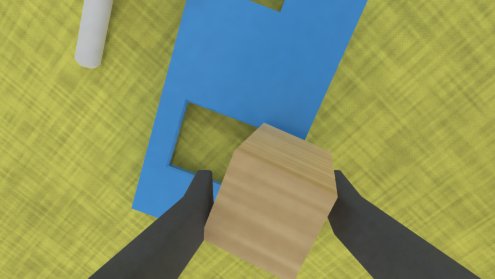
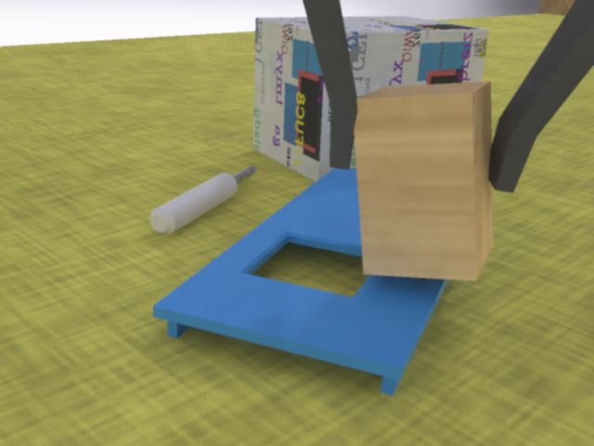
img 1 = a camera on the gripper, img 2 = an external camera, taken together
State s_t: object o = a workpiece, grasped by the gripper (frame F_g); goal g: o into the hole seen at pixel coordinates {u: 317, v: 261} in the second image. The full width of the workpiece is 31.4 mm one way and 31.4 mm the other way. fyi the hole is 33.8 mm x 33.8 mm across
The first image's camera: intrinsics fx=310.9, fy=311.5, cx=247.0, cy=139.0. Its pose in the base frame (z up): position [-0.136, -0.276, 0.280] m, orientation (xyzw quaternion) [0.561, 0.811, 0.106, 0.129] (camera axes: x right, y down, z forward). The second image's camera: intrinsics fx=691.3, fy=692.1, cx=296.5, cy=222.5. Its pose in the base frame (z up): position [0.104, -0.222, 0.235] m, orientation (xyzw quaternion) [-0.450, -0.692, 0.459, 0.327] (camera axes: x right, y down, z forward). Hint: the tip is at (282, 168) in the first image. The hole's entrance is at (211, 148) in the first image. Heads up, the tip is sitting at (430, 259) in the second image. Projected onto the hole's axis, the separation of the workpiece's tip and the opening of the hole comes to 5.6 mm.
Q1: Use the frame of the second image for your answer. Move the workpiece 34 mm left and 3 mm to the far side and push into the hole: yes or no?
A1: No. Tilt the workpiece's rear end 8° right and 5° to the near side, pivoting on its tip. Then make that move, and push it straight in.
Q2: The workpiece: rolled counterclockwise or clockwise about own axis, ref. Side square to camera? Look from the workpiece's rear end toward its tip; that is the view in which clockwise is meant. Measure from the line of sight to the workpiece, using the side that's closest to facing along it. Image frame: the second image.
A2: clockwise
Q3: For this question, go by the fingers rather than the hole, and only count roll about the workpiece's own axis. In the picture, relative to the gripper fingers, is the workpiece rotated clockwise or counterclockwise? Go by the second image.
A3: It's rotated clockwise.
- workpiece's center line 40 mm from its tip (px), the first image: (269, 205)
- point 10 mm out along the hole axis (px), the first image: (206, 156)
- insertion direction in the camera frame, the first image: [0.09, -0.32, 0.94]
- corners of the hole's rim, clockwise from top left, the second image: (243, 271), (288, 233), (385, 251), (352, 295)
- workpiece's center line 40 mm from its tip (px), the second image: (425, 123)
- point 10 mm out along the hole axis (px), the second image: (319, 231)
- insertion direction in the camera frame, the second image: [-0.04, 0.93, 0.36]
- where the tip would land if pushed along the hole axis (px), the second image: (428, 276)
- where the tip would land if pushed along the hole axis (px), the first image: (282, 163)
